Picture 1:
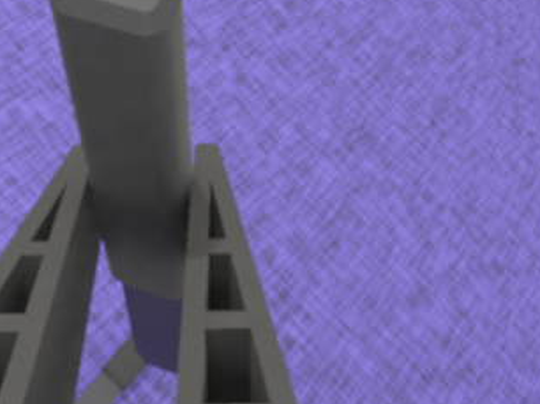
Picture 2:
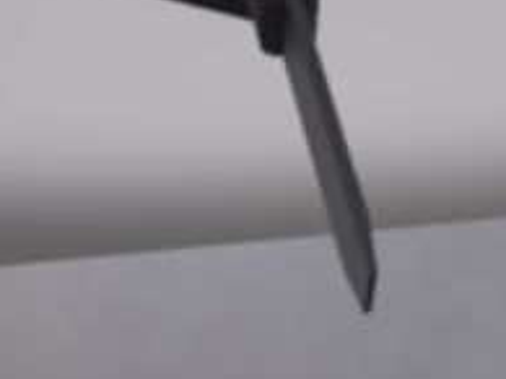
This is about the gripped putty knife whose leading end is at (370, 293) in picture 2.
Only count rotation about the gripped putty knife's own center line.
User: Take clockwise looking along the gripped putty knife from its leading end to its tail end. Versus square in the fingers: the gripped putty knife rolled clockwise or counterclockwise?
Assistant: counterclockwise
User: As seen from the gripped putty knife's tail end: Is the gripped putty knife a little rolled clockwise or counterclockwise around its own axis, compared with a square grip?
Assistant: clockwise
